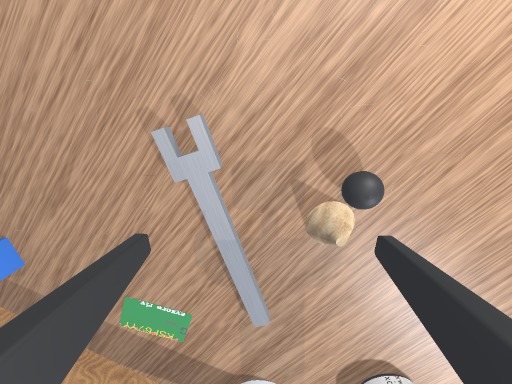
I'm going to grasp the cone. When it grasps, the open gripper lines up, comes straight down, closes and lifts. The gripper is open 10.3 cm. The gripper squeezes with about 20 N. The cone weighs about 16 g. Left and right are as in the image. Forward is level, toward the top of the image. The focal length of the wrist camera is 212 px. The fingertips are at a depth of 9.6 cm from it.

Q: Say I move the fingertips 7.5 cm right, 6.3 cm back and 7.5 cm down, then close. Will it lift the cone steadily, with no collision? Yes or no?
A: No

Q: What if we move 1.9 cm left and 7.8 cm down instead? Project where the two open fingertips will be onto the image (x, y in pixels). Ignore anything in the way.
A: (173, 186) and (302, 186)

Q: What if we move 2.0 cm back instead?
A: (156, 277) and (367, 279)
